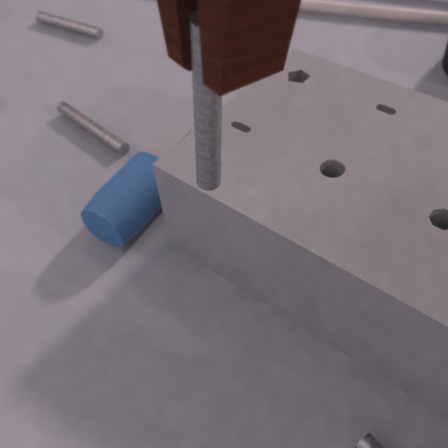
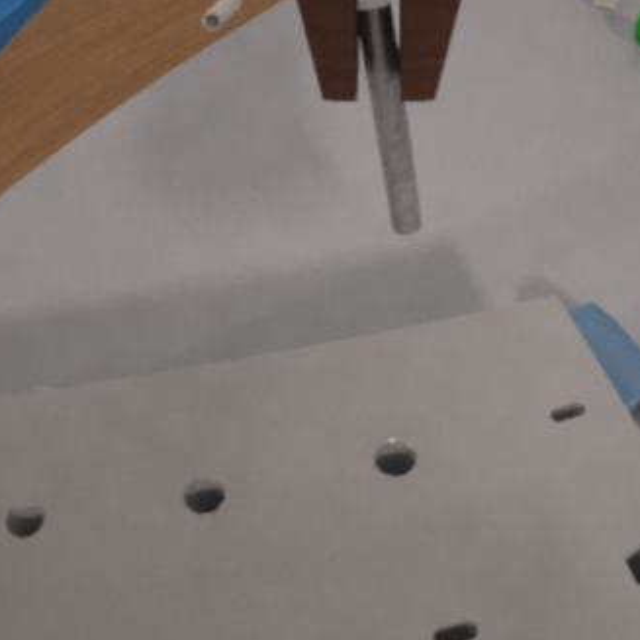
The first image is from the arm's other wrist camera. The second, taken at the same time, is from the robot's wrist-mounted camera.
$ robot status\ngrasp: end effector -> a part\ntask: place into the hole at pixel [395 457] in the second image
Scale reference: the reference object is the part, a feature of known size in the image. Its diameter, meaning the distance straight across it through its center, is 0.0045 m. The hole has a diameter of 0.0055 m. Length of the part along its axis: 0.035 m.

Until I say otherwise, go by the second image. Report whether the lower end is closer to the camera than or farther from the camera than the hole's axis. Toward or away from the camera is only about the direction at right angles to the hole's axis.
farther

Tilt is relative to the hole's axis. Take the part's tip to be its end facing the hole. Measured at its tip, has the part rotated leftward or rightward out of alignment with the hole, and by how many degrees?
Rightward, 8°

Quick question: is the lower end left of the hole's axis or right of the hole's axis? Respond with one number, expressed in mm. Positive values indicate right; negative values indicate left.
0.4

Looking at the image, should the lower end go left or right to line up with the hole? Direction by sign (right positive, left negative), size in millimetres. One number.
-0.4
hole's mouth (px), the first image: (332, 168)
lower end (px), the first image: (208, 180)
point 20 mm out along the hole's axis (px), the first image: (340, 95)
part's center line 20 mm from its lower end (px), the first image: (207, 101)
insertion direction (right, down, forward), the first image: [0.07, 0.67, 0.74]
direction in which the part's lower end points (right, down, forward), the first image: [-0.02, 0.58, 0.81]
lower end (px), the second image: (407, 225)
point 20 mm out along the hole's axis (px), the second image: (398, 364)
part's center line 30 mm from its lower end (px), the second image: (378, 39)
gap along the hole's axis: 14.7 mm
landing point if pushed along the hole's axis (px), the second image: (404, 294)
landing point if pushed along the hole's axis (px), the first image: (215, 231)
